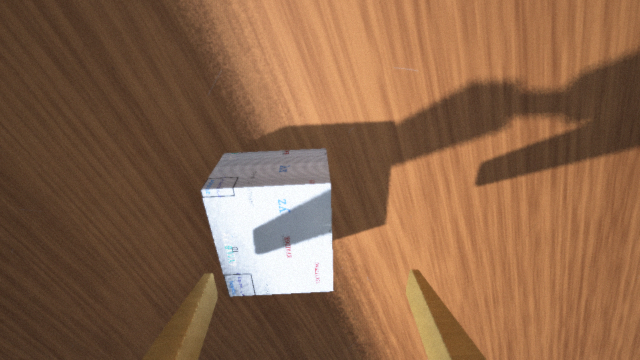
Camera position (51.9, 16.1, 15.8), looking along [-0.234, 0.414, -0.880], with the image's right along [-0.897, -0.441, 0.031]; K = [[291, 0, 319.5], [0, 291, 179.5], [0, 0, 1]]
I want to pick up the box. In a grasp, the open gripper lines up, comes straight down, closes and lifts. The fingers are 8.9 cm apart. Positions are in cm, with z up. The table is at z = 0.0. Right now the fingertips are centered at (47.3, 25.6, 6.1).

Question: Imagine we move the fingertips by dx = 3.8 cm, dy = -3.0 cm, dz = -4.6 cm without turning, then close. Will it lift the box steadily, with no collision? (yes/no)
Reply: yes
